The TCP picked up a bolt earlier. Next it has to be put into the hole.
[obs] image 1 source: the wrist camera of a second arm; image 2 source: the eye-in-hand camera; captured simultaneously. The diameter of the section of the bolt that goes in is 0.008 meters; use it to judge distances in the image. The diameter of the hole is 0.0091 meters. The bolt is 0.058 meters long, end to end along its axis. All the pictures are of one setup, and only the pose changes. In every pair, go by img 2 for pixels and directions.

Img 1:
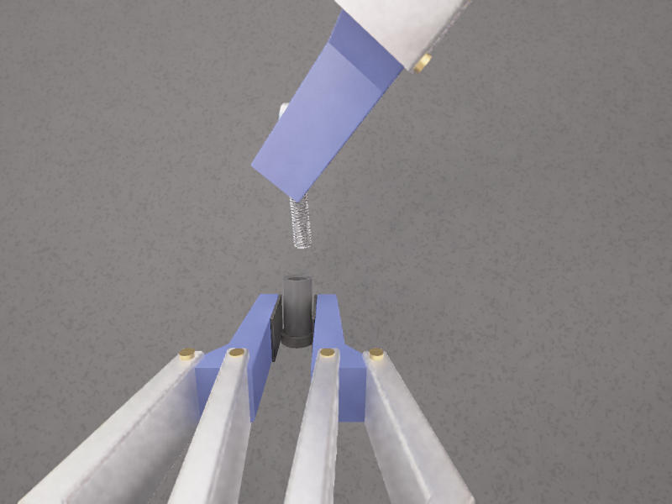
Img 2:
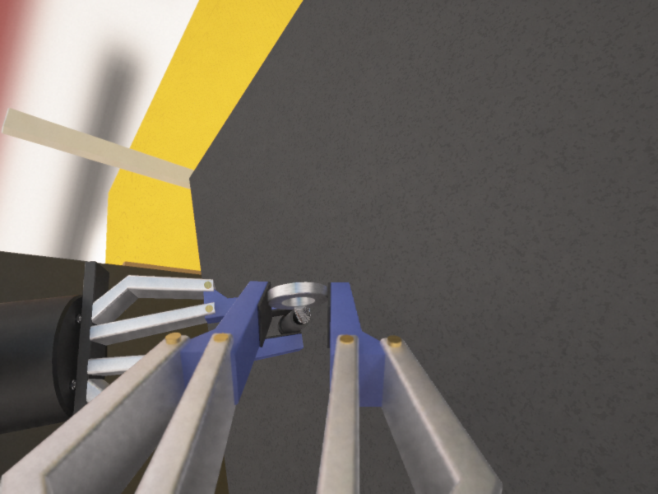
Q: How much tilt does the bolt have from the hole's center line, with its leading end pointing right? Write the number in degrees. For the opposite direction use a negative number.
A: 19
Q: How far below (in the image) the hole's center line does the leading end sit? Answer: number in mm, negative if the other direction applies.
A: 3.1
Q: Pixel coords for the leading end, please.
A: (304, 316)

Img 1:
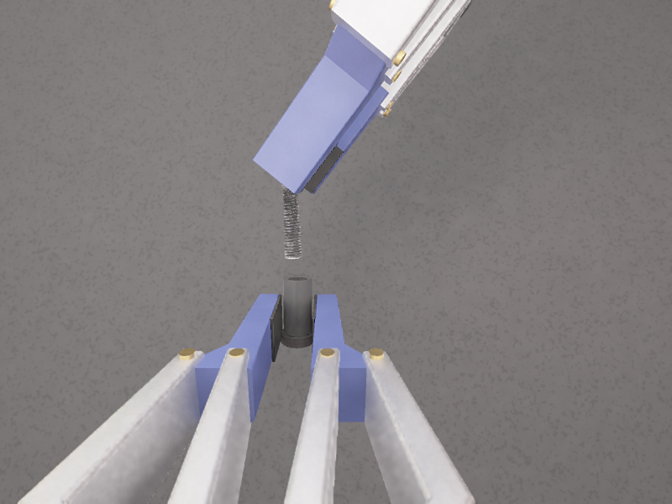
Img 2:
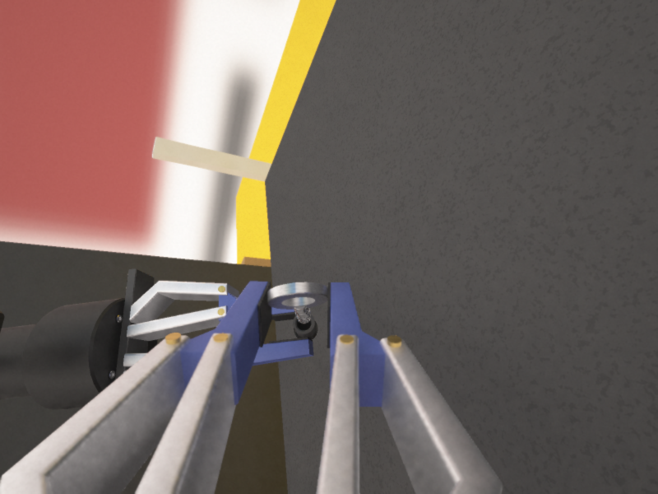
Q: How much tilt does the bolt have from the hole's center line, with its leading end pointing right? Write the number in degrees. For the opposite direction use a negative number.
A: 1
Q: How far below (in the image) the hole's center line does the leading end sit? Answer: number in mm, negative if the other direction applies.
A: -1.9
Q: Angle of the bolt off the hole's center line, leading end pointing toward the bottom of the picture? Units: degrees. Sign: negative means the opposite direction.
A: 2
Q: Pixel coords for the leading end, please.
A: (304, 316)
